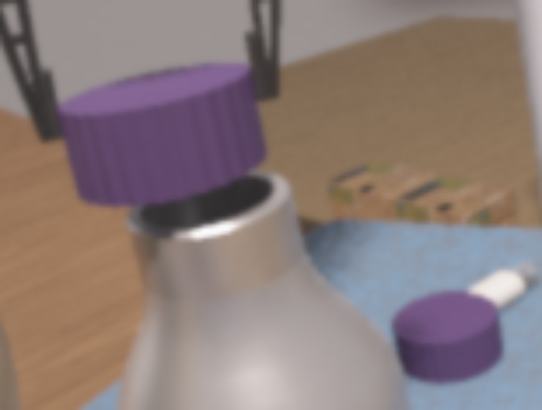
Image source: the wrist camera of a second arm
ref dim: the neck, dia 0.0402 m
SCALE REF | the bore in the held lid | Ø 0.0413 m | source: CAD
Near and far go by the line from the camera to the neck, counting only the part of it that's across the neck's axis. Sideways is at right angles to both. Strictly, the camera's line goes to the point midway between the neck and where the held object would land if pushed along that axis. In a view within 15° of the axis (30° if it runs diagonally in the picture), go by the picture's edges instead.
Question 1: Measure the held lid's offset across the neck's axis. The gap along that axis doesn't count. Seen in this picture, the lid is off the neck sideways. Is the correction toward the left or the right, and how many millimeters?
Toward the right, 7 mm
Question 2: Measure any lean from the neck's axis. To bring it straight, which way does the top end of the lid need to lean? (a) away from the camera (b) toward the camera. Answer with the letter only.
b
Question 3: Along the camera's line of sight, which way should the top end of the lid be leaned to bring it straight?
Toward the camera
